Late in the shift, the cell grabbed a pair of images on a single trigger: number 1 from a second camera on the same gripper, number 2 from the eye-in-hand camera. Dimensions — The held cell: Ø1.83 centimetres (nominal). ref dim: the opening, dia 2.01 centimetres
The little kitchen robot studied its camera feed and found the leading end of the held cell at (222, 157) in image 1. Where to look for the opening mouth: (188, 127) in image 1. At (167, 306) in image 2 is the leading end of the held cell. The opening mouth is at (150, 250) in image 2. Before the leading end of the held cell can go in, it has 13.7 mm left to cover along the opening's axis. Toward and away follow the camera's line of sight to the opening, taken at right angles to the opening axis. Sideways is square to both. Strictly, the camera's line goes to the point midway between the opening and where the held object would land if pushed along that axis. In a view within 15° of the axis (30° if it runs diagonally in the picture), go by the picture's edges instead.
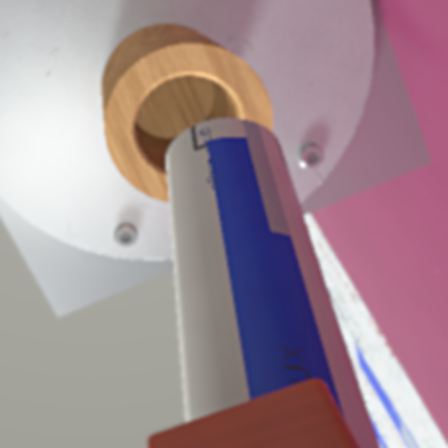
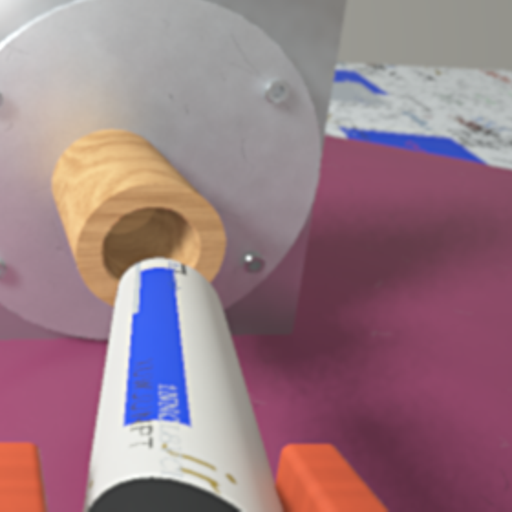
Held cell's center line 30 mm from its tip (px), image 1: (261, 352)
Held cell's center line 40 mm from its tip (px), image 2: (179, 480)
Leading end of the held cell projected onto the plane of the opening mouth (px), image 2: (141, 260)
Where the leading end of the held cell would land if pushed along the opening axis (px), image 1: (203, 129)
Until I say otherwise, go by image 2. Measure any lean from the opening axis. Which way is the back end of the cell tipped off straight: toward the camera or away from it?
The back end is tipped toward the camera.
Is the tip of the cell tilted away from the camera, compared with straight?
Yes
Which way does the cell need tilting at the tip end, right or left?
Left
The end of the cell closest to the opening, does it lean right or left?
It leans right.
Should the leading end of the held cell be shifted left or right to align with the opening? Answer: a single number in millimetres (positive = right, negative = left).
2.7
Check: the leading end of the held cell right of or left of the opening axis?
Left
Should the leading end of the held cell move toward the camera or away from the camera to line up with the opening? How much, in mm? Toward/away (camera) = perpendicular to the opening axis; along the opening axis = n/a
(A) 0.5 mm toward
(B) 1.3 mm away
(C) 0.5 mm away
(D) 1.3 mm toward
D
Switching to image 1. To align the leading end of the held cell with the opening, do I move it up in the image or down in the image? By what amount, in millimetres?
Up, 0.5 mm
